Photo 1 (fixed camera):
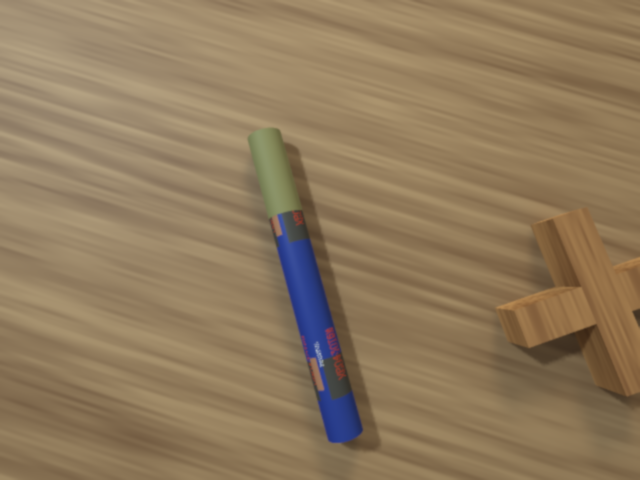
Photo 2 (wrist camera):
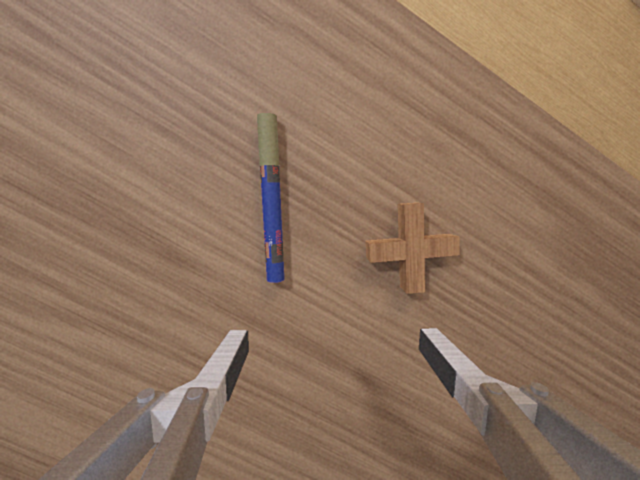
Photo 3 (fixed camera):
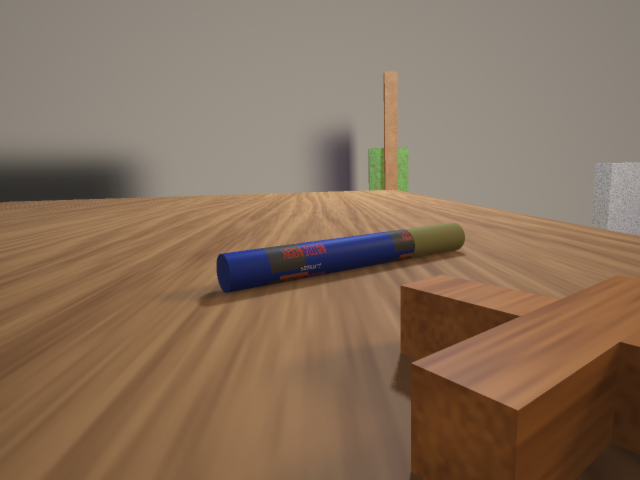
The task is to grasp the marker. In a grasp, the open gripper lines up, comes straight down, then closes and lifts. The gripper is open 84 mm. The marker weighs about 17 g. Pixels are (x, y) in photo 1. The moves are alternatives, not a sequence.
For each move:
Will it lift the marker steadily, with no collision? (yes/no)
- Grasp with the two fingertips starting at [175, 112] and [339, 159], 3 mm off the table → no
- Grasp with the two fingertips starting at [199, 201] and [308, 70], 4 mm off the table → no
